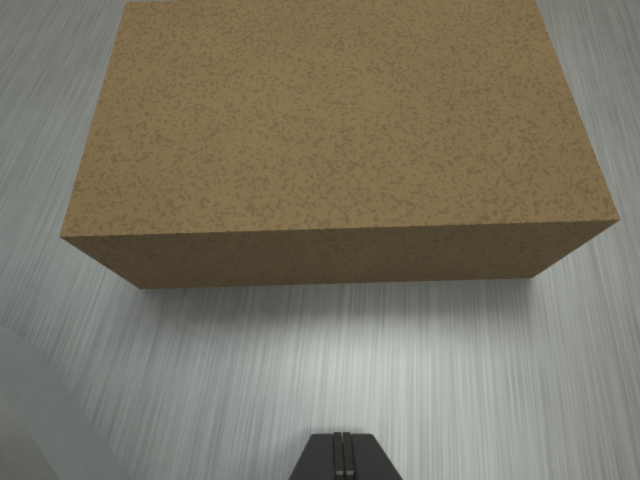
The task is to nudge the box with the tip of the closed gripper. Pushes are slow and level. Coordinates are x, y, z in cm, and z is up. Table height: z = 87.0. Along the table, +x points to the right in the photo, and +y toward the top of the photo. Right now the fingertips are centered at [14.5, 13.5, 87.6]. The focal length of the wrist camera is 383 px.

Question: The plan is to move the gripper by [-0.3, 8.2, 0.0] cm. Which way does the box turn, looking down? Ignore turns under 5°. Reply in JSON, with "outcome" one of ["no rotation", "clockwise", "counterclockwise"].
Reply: {"outcome": "no rotation"}

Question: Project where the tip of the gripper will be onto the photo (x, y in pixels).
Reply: [328, 205]

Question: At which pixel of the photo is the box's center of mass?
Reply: [331, 141]

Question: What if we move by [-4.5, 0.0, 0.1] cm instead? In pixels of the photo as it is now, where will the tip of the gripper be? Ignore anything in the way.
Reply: [193, 442]
